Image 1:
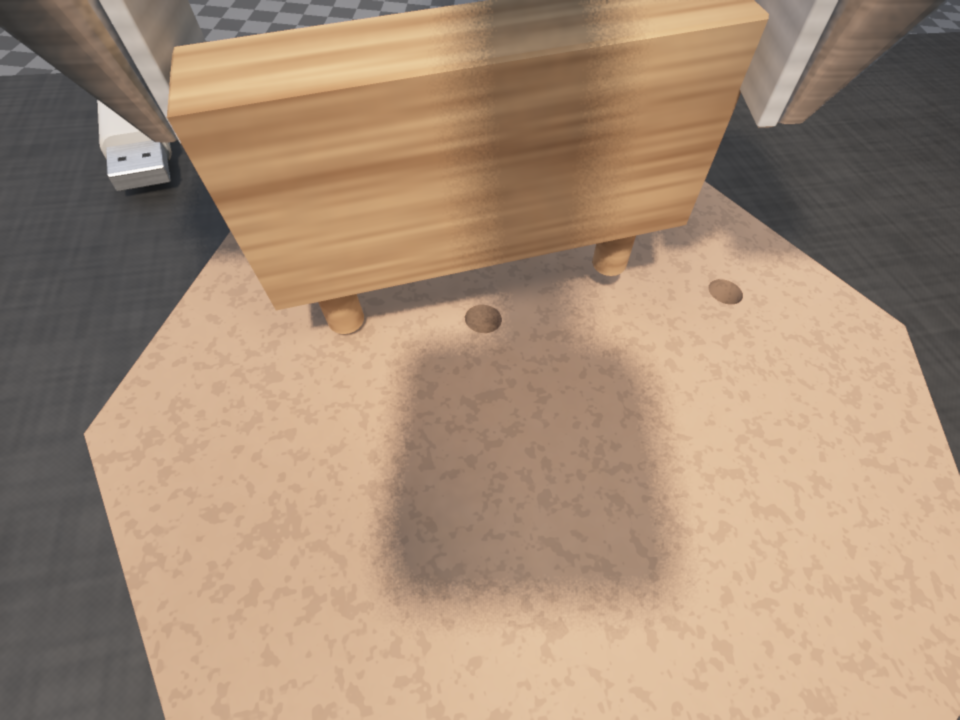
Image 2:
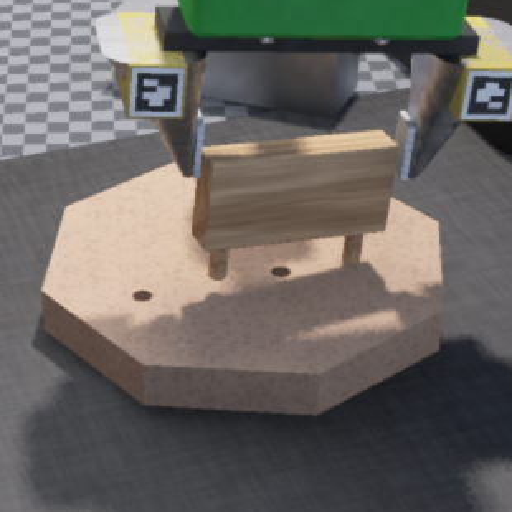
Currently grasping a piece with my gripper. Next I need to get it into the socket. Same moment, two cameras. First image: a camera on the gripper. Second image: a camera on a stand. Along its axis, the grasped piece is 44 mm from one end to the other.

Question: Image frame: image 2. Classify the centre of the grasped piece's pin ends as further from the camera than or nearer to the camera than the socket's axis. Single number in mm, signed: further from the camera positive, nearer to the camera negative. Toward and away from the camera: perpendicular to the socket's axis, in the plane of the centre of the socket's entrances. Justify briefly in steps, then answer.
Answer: Image 2: leading end at [284, 269], socket at [212, 283]
Image 1: leading end at [481, 292], socket at [609, 304]
Let g be the gap along the axis, d the offset away from image 2's camera, and s the offset to the right in image 2
s ≈ 23.3 mm
In image 2 it looks 5.0 mm out along the axis: 0.83 g + 0.55 d - 0.01 s = 5.0
In image 1 it looks -5.3 mm out along the axis: 0.71 g - 0.68 d - 0.18 s = -5.3
Solving: g = 3.1 mm, d = 4.9 mm
=> +4.9
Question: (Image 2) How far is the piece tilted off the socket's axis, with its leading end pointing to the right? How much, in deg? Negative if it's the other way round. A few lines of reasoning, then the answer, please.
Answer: Leading end at [284, 269]
30 mm back along its center line: [294, 185]
If it were straight, that would be at [287, 189]
The difference has a component of 6.9 px to the right
At about 3.2 px/mm, that's 6.9 / 3.2 = 2.2 mm
Its tail end leans asin(2.2 / 30) = 4° that way, so its leading end points to the left
=> -4
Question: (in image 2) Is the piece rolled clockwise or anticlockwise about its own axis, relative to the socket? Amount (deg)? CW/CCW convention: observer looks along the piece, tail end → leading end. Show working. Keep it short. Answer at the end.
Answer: Across its leading end, its midline runs from [208, 278] to [358, 260]
Matched to the socket, that would run from [206, 275] to [360, 262]
So it's rolled about 3° anticlockwise
=> Anticlockwise, 3°
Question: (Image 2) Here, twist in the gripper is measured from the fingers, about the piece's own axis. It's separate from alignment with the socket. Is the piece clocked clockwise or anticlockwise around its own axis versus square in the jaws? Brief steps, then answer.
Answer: Across its leading end, its midline runs from [208, 278] to [358, 260]
Square in the fingers, that would run from [203, 268] to [364, 269]
So it's rolled about 13° anticlockwise
=> Anticlockwise
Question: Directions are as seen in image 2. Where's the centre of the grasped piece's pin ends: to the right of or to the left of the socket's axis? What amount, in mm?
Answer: Right, 23.3 mm
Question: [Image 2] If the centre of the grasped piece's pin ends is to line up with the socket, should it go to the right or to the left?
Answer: Left
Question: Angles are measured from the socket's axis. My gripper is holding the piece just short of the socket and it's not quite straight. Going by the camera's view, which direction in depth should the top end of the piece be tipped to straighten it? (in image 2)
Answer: Toward the camera
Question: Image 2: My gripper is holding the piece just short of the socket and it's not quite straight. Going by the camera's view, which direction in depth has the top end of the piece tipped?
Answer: Away from the camera
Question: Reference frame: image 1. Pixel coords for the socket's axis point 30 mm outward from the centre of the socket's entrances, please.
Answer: [665, 159]
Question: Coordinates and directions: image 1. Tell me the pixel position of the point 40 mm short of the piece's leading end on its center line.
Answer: [475, 64]
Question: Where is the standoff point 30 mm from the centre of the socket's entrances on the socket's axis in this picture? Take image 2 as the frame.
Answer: [213, 204]
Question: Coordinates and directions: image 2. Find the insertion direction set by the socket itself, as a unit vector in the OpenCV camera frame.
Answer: [0.05, 0.81, 0.59]
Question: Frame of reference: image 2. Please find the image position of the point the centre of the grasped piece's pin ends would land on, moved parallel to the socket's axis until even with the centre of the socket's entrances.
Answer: [284, 277]
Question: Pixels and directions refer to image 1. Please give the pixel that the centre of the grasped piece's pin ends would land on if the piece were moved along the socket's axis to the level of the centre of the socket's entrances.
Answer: [480, 304]
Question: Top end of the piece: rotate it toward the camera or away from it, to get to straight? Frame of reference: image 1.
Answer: Away
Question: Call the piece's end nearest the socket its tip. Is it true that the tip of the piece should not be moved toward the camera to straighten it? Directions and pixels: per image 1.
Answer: No
